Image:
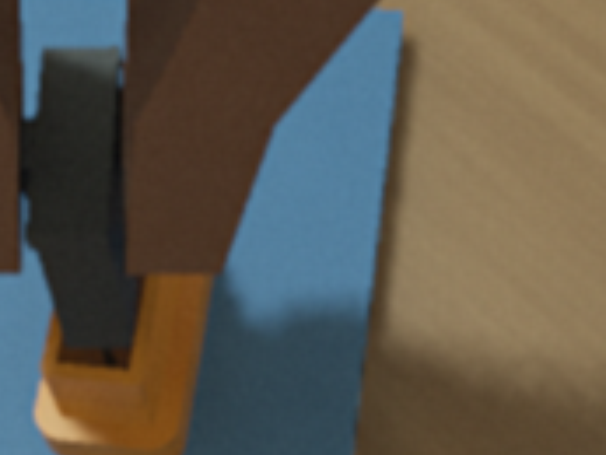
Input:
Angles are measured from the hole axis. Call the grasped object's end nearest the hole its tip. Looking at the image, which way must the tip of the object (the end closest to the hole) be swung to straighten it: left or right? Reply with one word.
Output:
right
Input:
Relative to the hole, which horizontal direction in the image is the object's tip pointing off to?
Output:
Left
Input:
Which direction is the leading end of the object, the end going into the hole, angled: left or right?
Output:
left
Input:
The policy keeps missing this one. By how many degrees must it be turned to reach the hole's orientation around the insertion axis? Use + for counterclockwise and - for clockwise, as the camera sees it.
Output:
-7°
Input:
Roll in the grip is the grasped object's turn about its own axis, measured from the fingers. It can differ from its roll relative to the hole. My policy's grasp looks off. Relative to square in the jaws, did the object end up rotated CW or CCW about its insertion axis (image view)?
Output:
CW
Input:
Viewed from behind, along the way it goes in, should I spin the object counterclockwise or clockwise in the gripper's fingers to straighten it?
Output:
counterclockwise
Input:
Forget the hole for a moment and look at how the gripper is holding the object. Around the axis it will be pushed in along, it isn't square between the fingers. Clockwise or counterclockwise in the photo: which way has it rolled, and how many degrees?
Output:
clockwise, 4 degrees
